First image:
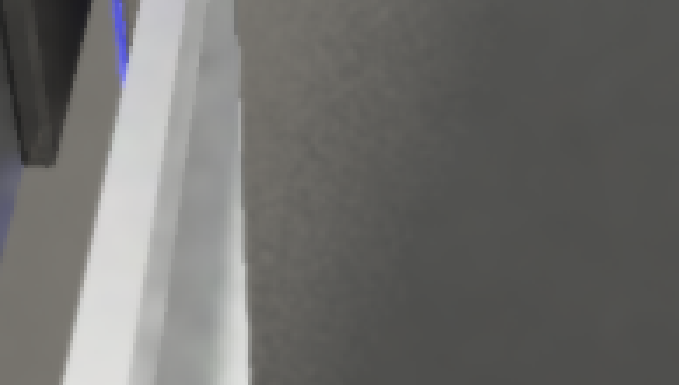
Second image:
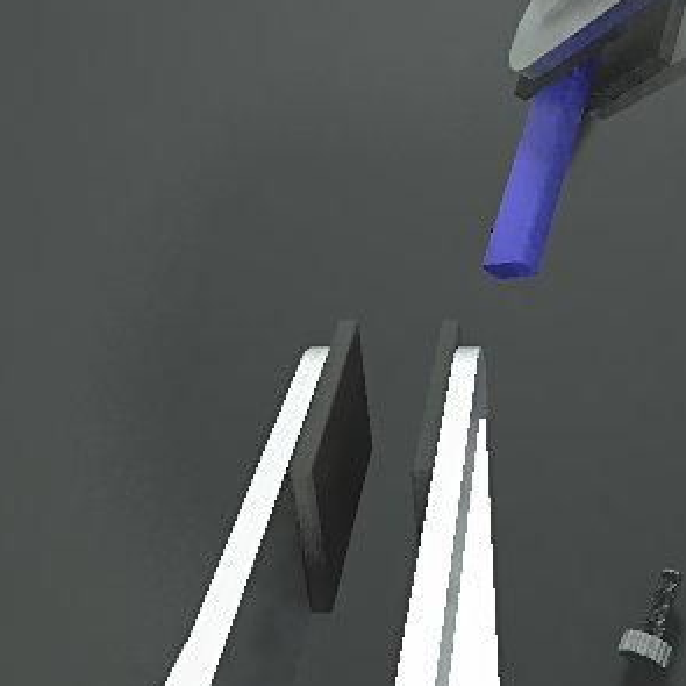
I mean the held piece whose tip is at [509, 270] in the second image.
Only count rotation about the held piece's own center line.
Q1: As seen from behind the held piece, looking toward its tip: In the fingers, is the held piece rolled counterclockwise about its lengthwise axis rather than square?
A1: Yes
